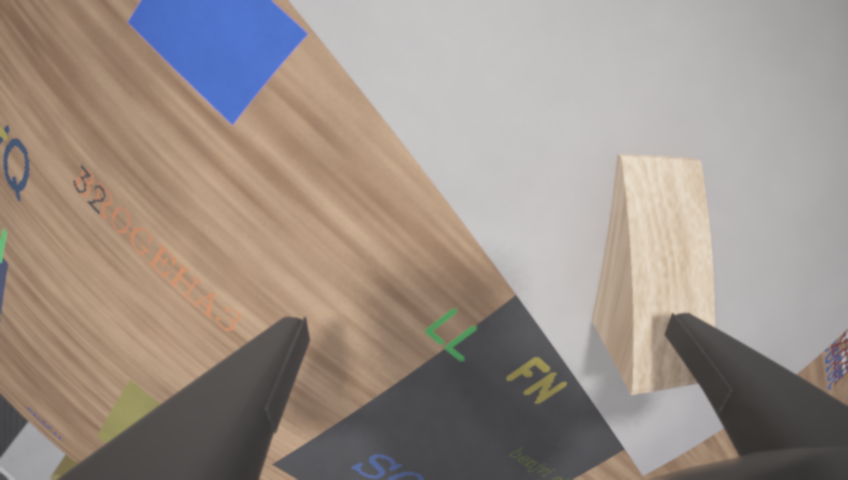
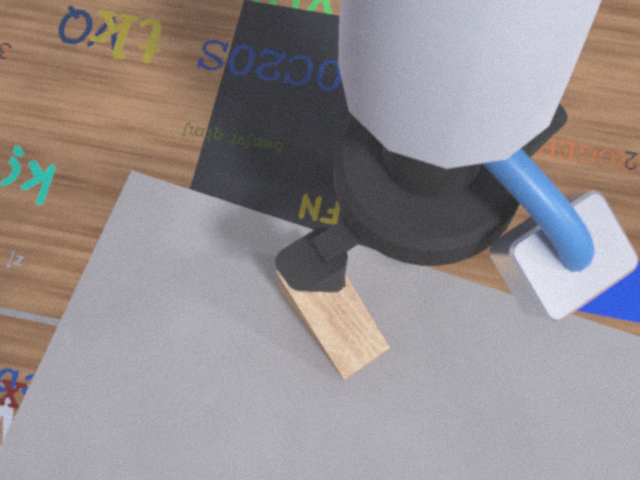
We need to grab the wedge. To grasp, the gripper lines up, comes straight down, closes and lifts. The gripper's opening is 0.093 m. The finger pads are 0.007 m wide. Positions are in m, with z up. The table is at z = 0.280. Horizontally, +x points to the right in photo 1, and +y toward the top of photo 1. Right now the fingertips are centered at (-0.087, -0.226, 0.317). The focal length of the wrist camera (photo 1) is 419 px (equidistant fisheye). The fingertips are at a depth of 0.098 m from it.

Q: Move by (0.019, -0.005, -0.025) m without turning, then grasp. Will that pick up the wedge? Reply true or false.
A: false

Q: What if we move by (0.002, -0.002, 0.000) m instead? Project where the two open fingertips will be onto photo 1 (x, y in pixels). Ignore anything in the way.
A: (317, 336) and (670, 330)

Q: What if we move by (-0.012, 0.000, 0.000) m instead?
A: (265, 326) and (631, 326)

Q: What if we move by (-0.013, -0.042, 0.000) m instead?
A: (289, 433) and (588, 433)

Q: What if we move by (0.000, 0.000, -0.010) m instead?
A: (317, 306) and (652, 303)
